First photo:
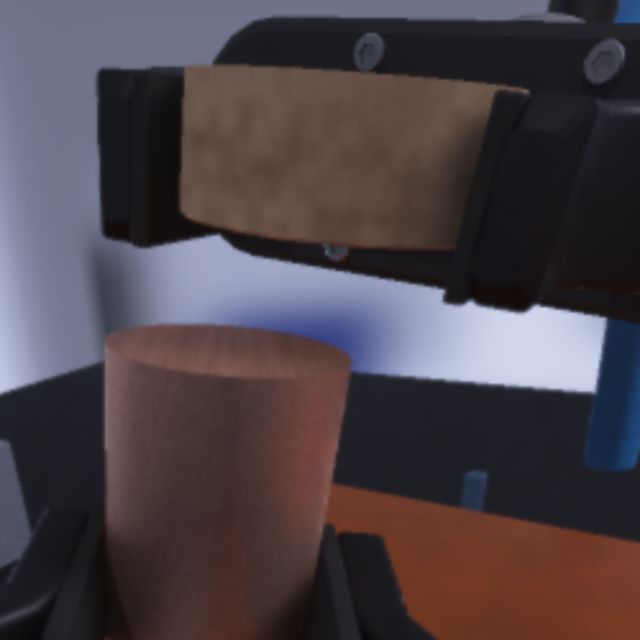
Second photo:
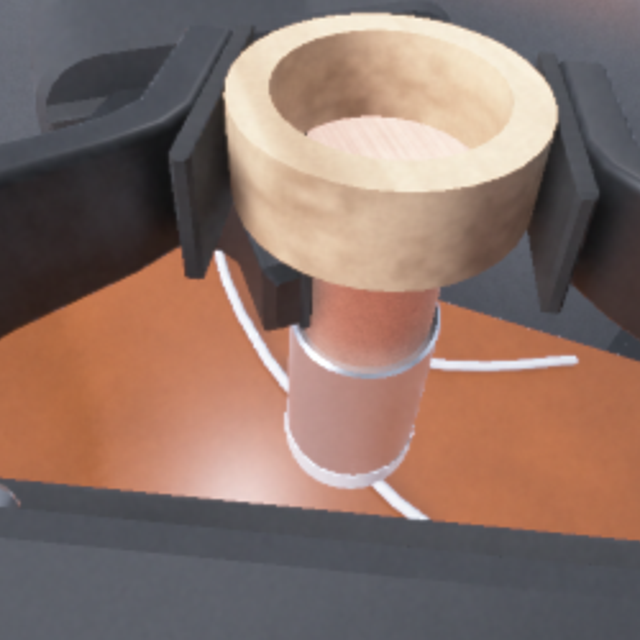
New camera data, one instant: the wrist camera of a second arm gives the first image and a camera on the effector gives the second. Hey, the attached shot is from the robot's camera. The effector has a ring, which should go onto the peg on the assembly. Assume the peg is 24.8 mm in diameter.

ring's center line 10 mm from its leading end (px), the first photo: [347, 112]
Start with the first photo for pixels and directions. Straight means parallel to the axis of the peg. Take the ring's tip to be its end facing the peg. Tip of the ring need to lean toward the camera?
Yes
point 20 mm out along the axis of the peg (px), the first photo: [249, 98]
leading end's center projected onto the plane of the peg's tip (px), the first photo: [315, 325]
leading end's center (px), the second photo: [383, 178]
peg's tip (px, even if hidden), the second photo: [390, 141]
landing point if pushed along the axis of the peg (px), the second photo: [374, 242]
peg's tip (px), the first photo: [228, 346]
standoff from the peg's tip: 11 mm
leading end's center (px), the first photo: [331, 221]
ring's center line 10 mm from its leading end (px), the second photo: [390, 106]
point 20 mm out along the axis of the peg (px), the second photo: [407, 25]
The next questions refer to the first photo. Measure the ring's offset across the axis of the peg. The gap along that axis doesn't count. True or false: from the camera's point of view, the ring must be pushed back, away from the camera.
False
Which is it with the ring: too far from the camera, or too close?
Too far from the camera, 18 mm.
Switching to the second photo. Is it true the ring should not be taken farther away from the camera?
No
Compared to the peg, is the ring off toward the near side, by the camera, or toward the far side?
Toward the near side, 20 mm.
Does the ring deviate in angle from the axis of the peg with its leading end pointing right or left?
right
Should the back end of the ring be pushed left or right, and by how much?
Right, 2°
